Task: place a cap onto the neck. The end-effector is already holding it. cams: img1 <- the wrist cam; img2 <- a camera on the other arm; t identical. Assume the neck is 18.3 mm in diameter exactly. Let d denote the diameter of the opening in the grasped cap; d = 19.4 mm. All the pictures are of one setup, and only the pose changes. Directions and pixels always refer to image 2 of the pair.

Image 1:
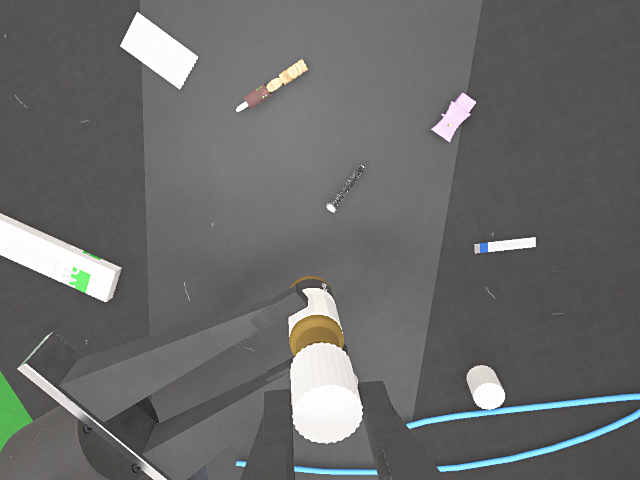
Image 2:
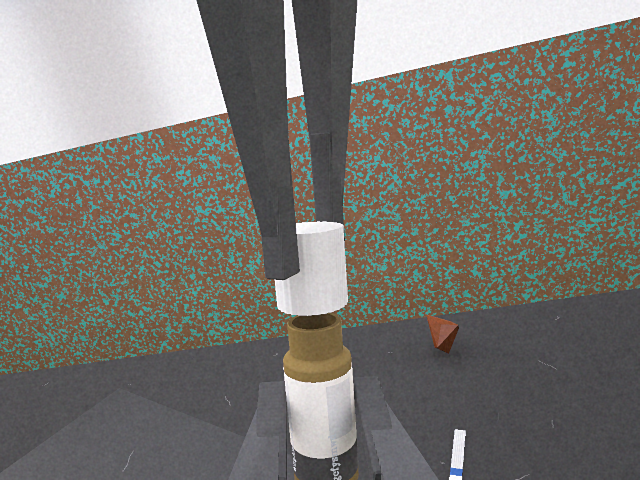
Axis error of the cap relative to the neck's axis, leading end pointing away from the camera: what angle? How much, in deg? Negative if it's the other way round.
0
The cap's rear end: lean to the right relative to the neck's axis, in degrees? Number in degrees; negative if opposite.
0
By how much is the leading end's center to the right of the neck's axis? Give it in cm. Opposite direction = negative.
0.00
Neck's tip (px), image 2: (314, 320)
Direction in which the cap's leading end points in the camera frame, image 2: [0.08, 0.98, 0.19]
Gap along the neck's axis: 0.63 cm

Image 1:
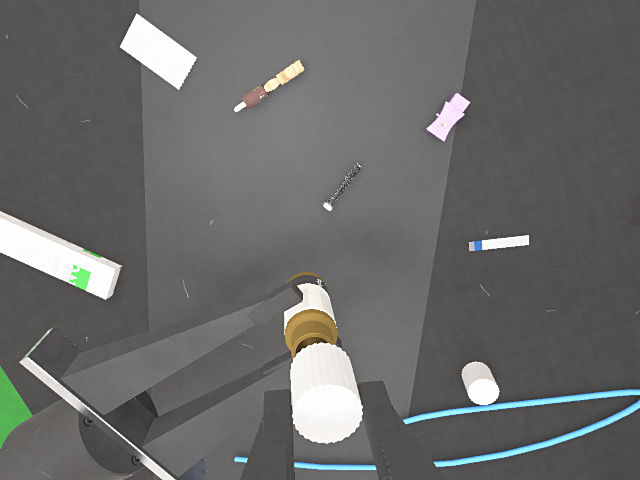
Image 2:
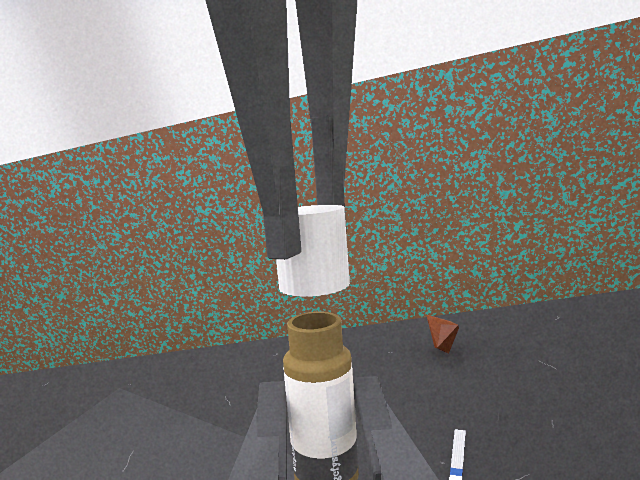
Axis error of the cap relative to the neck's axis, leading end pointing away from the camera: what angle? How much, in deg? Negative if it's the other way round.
0
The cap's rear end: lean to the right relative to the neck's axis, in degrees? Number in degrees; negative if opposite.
0
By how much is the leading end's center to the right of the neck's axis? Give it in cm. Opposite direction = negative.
0.11
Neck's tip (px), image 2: (314, 320)
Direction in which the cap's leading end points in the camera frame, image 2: [0.08, 0.98, 0.18]
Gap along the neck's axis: 1.18 cm
